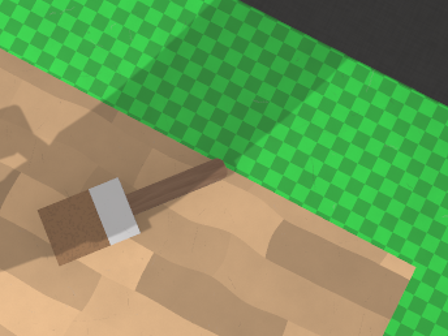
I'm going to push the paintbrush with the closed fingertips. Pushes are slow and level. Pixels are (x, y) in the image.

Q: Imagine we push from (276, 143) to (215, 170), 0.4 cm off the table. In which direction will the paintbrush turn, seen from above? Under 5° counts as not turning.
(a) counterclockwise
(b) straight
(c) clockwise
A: b

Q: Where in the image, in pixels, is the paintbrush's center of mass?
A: (121, 208)

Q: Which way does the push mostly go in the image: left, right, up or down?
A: left
